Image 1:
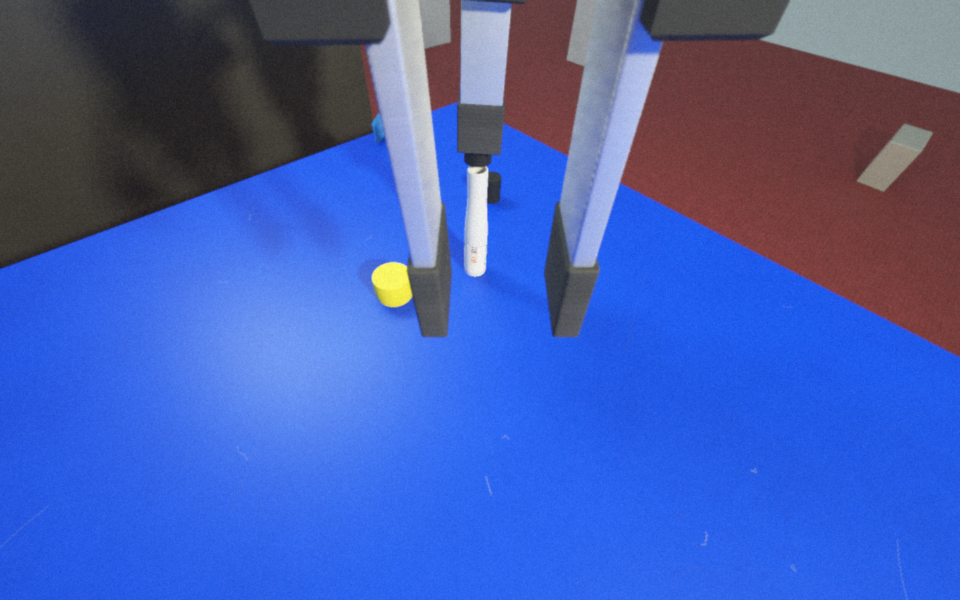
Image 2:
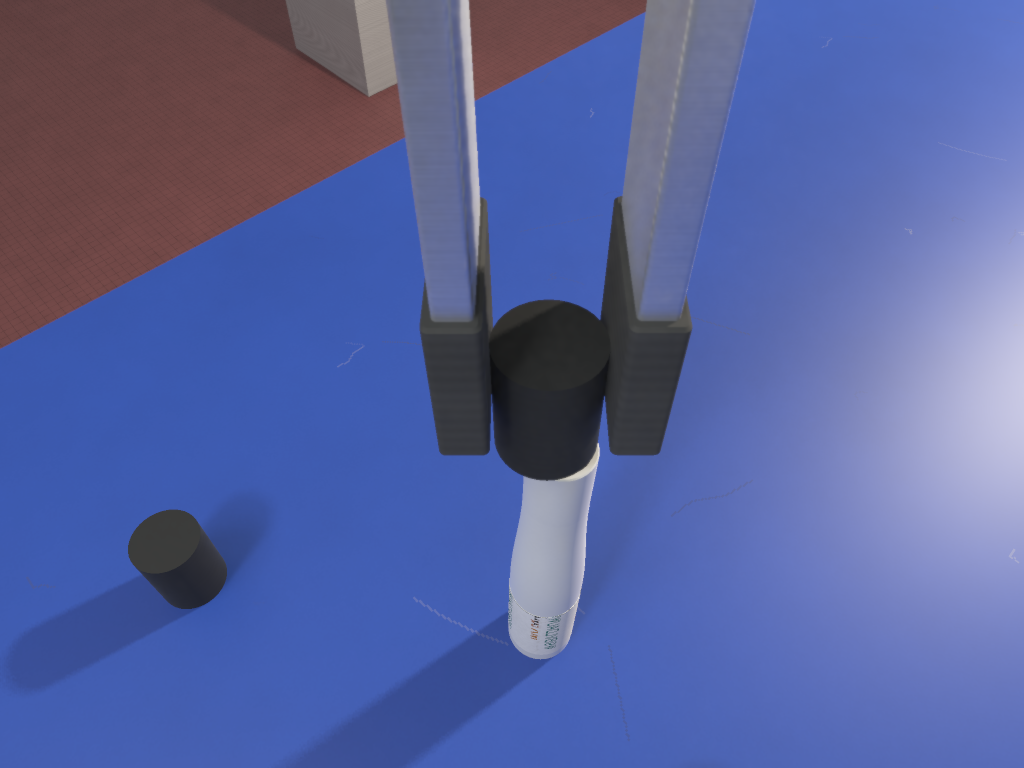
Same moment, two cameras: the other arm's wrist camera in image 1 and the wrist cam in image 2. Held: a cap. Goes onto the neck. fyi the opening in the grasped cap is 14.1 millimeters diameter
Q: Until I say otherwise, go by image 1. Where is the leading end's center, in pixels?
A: (477, 160)

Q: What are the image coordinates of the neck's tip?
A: (477, 169)

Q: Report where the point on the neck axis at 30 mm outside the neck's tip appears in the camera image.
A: (479, 123)

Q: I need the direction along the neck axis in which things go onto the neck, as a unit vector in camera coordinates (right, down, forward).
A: [-0.03, 0.65, 0.76]

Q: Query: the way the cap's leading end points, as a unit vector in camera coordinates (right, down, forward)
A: [-0.05, 0.67, 0.74]

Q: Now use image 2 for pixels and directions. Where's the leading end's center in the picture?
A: (545, 436)

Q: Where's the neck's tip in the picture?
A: (562, 448)

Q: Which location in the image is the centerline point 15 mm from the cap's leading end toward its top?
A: (548, 383)

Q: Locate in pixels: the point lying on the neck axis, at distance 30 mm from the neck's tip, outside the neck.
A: (576, 337)

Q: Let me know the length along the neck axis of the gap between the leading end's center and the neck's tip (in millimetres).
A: 4

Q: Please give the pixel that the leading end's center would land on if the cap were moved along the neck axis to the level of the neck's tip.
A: (544, 449)

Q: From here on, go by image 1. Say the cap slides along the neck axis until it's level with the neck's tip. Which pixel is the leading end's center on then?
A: (477, 166)

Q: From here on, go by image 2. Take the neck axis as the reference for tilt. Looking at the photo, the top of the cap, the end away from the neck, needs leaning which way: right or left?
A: right

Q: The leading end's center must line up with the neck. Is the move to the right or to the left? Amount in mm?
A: 3 mm right

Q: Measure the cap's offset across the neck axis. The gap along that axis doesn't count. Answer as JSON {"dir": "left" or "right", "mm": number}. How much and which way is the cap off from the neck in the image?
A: {"dir": "left", "mm": 3}

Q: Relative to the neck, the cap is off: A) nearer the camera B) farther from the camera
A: A

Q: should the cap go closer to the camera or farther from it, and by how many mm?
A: farther from the camera, 1 mm

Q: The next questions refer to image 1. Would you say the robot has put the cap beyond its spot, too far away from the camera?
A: Yes

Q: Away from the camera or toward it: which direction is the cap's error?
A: Away from the camera.
